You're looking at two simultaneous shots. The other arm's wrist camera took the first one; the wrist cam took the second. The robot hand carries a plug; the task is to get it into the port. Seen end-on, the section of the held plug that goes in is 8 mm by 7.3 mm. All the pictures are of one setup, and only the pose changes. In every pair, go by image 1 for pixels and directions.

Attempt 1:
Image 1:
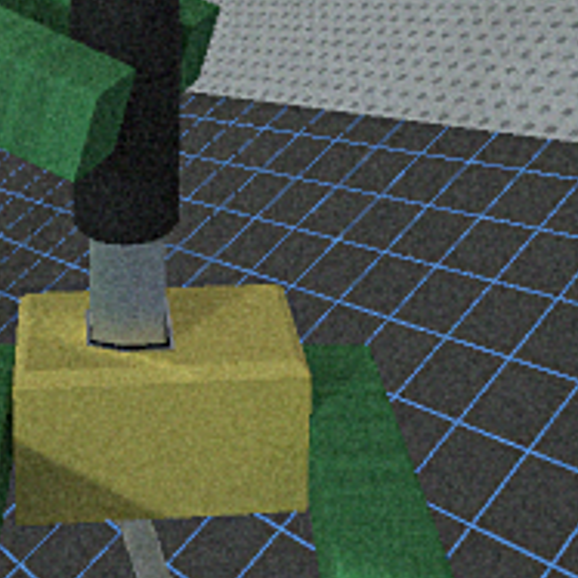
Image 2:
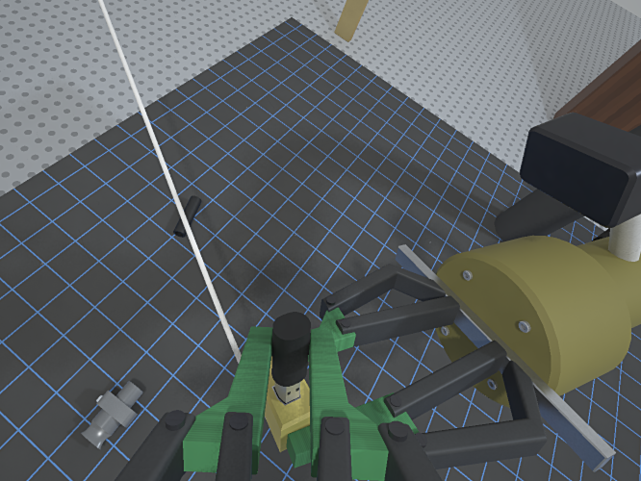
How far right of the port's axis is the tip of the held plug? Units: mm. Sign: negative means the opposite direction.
-0.2
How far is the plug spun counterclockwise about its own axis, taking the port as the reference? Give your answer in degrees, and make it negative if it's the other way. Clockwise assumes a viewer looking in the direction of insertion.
0
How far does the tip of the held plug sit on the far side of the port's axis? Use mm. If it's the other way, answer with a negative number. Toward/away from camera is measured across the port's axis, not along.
-0.1
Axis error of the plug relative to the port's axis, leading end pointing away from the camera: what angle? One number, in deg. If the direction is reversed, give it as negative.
0

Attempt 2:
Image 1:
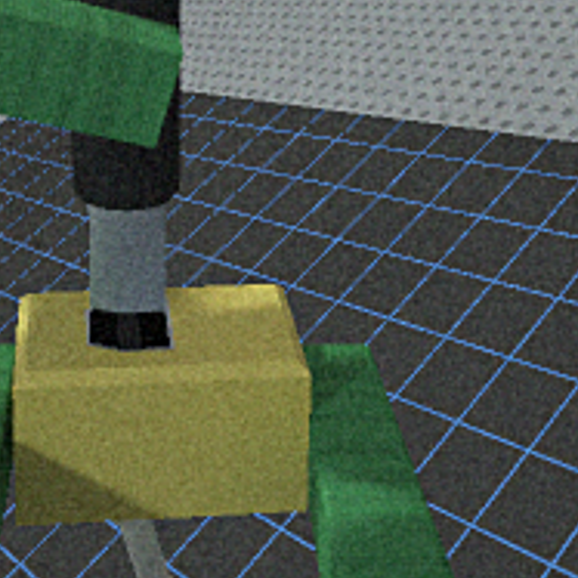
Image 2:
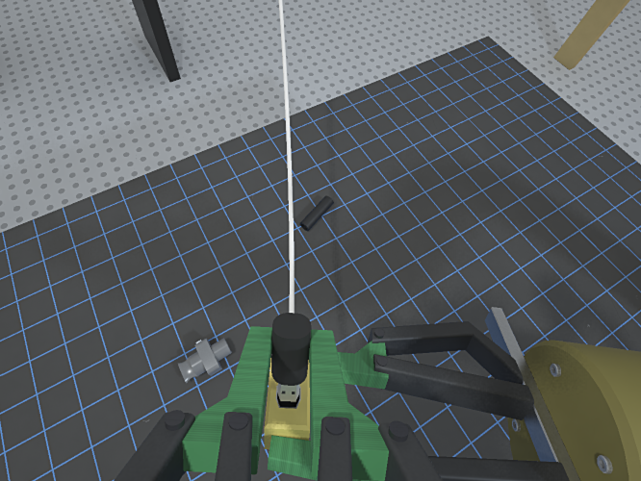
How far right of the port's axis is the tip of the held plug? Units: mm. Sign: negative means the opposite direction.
-0.3
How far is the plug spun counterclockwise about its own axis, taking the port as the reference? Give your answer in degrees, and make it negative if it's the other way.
0
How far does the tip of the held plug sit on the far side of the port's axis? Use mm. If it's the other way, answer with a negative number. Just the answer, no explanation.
0.0
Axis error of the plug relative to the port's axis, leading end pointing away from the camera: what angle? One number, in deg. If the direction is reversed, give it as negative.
0

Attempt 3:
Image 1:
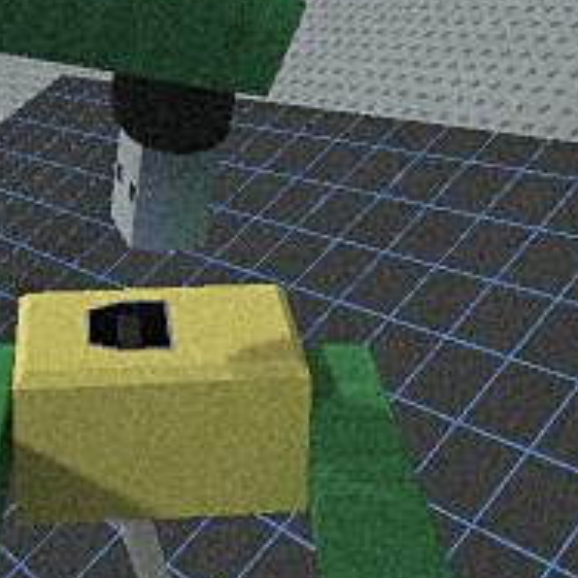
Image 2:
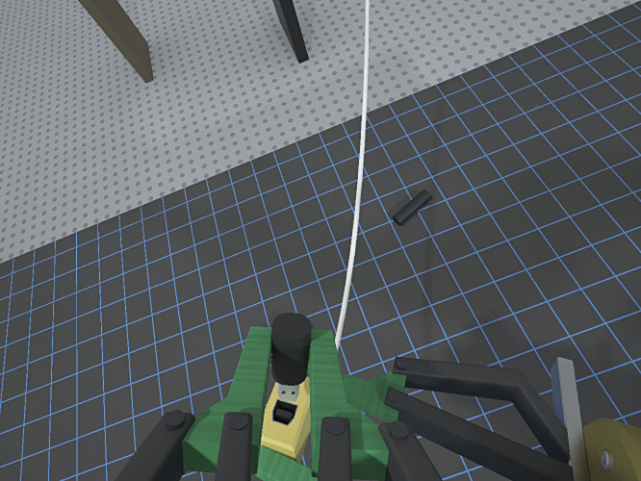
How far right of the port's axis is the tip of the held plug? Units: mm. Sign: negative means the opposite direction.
2.6
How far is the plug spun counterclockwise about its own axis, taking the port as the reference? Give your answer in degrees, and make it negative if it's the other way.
18
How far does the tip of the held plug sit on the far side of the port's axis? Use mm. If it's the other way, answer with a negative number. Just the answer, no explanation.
-2.4
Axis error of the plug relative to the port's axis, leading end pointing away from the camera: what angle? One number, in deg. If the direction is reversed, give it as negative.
7

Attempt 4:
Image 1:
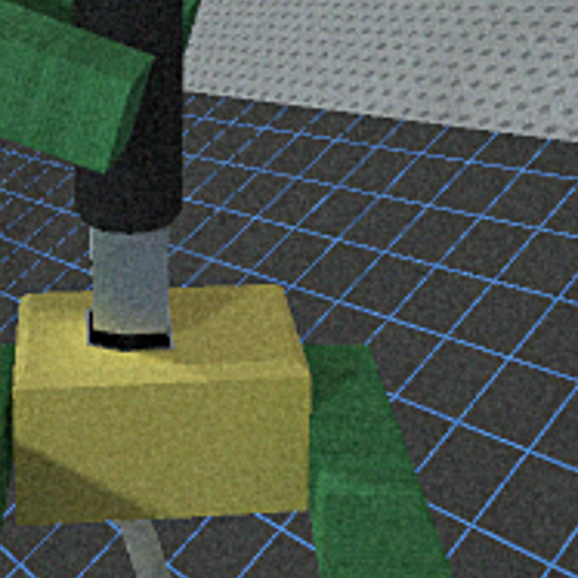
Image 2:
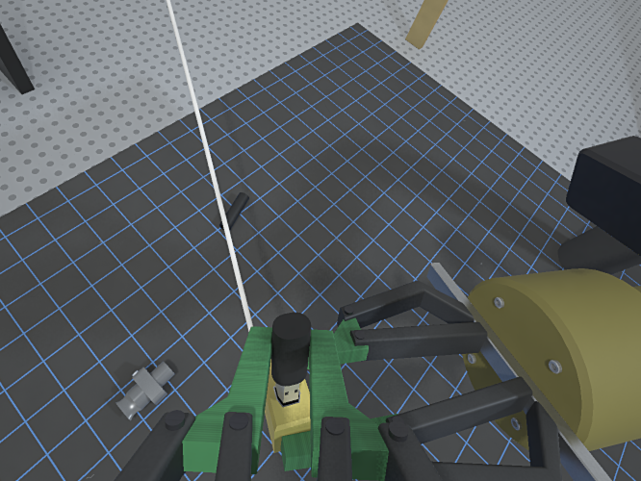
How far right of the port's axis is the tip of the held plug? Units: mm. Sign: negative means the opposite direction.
0.0
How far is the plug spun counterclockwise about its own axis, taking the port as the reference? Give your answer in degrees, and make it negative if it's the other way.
0
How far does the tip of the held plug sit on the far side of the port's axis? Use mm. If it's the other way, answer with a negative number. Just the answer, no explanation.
0.0
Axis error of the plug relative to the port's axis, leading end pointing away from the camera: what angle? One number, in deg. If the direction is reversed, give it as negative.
0
